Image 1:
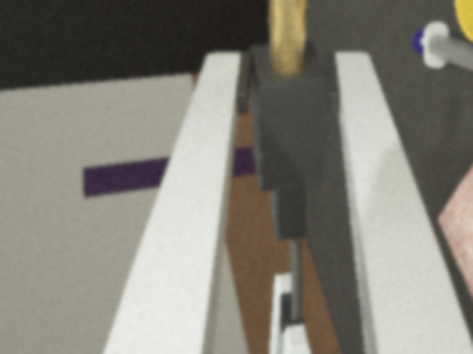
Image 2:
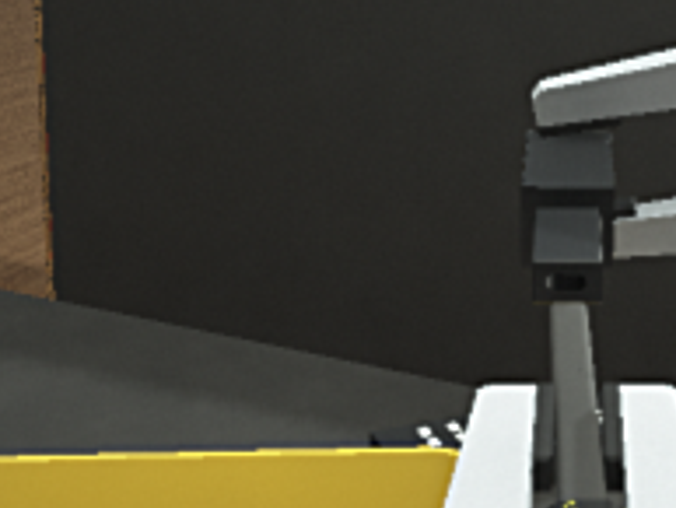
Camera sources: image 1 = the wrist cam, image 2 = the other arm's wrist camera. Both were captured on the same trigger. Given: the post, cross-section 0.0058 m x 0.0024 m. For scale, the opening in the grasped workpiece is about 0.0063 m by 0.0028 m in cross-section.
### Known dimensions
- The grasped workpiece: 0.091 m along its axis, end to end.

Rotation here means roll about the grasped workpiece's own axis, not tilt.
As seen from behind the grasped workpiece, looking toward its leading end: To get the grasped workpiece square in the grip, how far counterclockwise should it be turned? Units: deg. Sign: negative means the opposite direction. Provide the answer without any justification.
-9.5
